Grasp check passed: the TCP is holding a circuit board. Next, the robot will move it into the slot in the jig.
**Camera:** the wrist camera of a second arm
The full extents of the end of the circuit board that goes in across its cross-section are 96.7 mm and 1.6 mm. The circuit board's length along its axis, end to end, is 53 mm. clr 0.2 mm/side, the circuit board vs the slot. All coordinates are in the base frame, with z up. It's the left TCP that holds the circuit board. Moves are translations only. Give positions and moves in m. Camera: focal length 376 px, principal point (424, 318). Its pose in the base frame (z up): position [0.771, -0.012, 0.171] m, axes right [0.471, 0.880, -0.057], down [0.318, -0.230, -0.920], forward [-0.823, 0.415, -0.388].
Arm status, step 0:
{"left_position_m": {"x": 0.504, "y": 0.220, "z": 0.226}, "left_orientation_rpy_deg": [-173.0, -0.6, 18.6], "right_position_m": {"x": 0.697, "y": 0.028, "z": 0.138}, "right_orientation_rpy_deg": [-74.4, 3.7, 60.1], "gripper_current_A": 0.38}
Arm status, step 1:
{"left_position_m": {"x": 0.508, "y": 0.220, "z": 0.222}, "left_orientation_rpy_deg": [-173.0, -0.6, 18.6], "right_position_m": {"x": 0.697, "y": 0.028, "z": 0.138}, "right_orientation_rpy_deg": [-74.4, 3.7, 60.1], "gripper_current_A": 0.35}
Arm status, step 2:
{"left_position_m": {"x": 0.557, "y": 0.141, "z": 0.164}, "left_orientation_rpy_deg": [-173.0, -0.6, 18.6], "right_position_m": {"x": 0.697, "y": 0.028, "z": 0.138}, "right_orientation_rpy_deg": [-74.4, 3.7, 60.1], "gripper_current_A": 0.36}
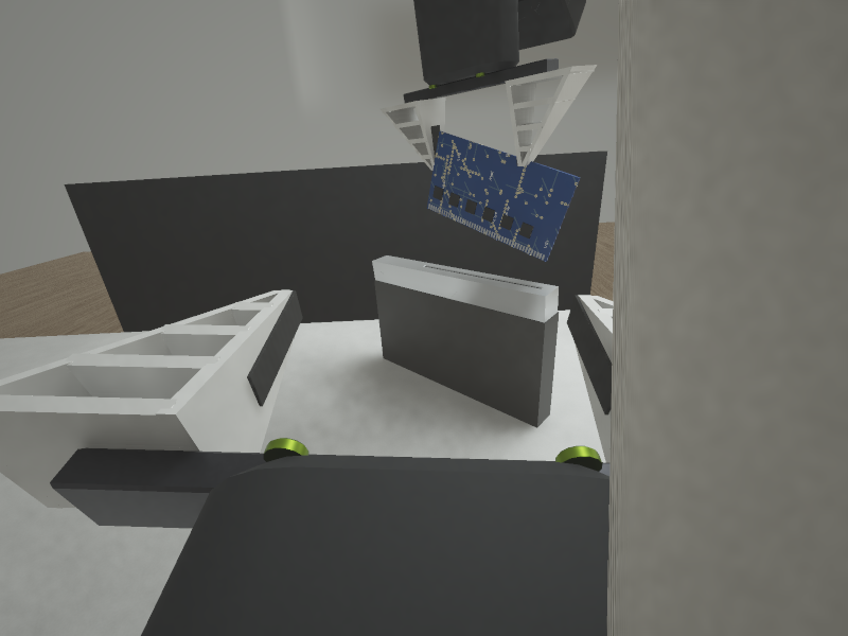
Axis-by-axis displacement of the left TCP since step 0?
{"x": 0.053, "y": -0.079, "z": -0.062}
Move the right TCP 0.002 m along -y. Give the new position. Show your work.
Now at {"x": 0.697, "y": 0.028, "z": 0.138}
Move by {"x": 0.000, "y": -0.002, "z": 0.000}
x: 0.697 + 0.000 = 0.697
y: 0.028 - 0.002 = 0.026
z: 0.138 + 0.000 = 0.138
Final answer: {"x": 0.697, "y": 0.026, "z": 0.138}
